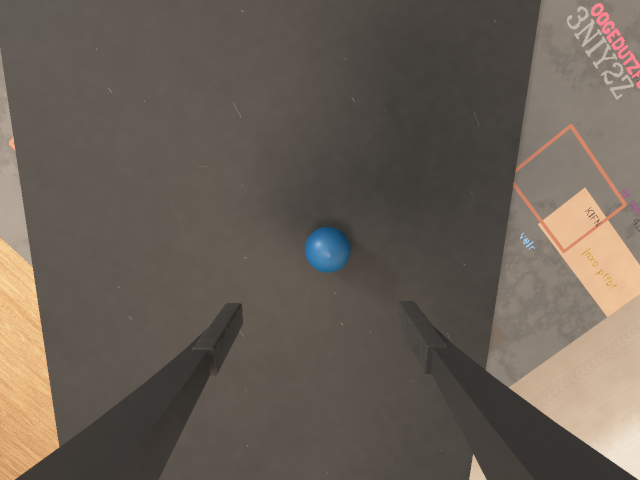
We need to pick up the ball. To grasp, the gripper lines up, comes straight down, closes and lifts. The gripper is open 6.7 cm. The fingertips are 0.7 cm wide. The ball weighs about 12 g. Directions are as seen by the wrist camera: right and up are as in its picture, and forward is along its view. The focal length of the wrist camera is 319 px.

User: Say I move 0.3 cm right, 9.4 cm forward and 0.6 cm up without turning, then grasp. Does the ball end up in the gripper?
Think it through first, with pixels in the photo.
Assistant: Open fingertips: [278, 275] and [370, 274]
Their height above the table: 2.3 cm
Way in: clear.
The fingers overlap it by 0.4 cm from their tips.
They meet a corner or a slope.
That's too steep for friction to hold.
Answer: No.

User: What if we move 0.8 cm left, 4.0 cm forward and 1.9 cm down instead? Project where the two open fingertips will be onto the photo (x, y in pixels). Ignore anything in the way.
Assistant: [245, 331] and [365, 330]

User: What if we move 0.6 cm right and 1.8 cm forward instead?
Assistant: [264, 305] and [401, 304]

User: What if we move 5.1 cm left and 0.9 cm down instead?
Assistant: [124, 335] and [279, 333]

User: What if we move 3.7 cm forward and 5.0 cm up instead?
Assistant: [258, 207] and [381, 206]
